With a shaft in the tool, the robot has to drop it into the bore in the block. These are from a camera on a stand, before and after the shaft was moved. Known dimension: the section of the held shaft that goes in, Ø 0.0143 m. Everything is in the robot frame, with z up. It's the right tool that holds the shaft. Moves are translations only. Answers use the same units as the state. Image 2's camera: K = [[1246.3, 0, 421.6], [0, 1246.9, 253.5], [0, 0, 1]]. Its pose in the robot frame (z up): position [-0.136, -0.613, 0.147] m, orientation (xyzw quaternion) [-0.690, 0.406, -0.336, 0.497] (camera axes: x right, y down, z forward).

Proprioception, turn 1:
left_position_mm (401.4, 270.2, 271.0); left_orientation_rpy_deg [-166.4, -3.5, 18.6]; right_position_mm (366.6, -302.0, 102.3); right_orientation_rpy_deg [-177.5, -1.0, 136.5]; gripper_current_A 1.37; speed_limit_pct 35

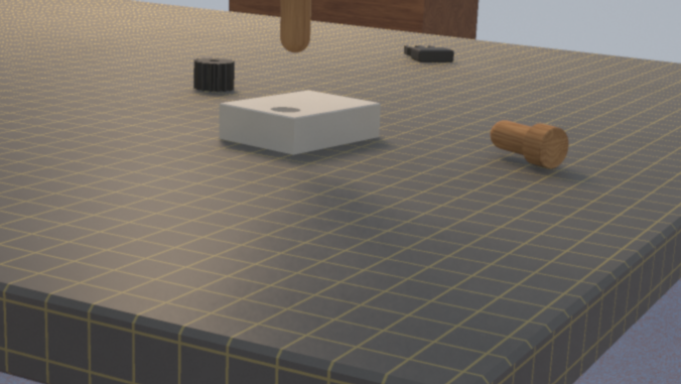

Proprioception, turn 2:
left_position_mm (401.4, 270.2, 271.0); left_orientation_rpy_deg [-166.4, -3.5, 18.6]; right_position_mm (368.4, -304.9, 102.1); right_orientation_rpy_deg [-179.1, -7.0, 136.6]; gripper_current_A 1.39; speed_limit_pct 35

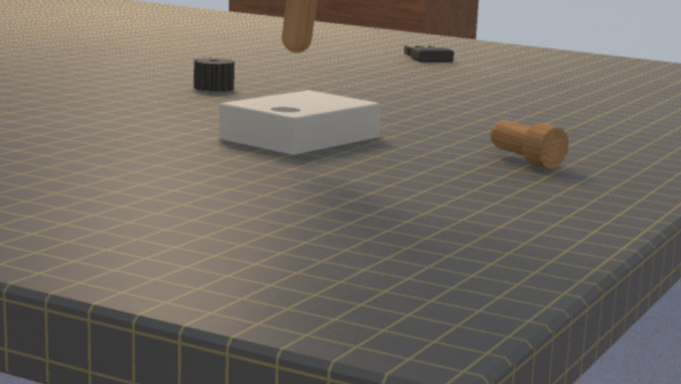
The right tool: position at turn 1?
(366.6, -302.0, 102.3)
